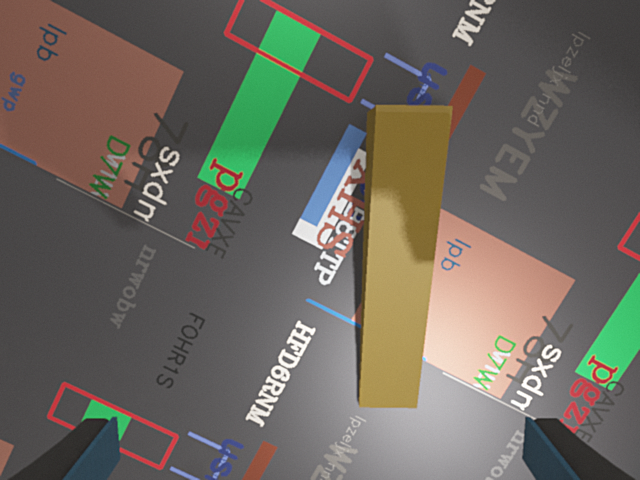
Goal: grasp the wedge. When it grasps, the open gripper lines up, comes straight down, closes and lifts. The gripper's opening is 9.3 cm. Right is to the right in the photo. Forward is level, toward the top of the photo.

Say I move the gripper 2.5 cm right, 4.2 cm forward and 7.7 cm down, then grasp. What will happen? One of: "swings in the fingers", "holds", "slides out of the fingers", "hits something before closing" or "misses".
holds

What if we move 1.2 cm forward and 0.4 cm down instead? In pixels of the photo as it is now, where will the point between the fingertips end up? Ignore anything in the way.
(321, 382)

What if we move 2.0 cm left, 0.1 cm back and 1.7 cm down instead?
(244, 403)

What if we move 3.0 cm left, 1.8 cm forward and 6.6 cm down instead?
(235, 284)

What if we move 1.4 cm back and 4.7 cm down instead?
(321, 395)
